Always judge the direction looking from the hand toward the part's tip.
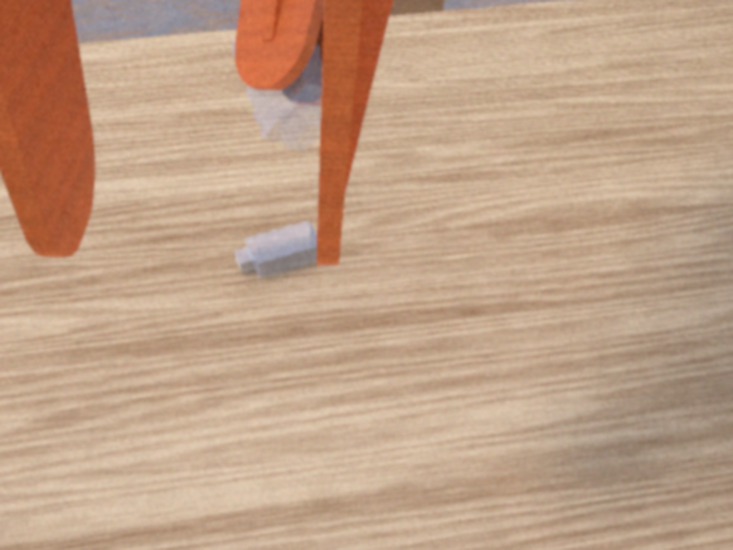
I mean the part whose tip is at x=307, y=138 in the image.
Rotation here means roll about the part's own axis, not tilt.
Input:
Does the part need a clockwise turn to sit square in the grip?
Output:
No
